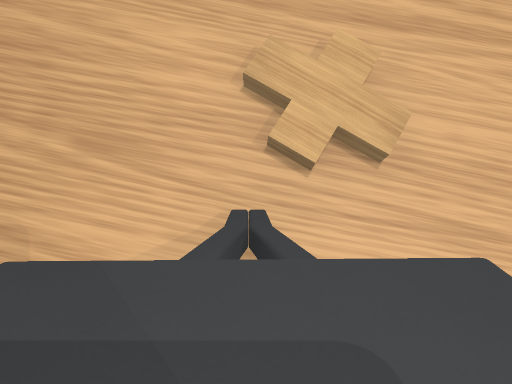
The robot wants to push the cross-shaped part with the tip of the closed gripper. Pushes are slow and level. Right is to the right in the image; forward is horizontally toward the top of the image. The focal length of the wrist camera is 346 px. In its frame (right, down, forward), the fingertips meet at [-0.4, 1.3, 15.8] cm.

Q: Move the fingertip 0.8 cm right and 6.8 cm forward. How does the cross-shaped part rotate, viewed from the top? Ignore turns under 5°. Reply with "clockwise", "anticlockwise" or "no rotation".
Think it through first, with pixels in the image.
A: The push goes from [248, 221] to [264, 86].
In the image, it goes mostly up.
The center of mass is at [324, 98].
The push's line passes left of the center of mass.
Pushing up, left of the center of mass, turns it clockwise.
Answer: clockwise

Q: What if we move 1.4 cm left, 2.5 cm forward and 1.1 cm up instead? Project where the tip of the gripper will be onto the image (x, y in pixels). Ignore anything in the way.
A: [216, 160]
